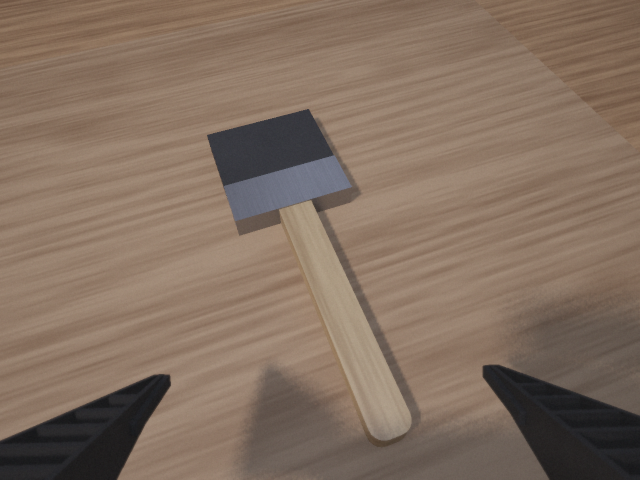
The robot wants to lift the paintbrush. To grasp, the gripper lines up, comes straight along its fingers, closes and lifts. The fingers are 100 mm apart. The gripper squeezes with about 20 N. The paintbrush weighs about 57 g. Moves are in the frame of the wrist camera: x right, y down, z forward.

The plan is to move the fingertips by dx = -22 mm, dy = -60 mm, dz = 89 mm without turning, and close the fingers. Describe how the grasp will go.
The fingers miss it, and close on air.

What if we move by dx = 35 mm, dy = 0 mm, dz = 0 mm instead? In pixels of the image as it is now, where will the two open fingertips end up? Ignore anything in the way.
(280, 379) and (592, 370)
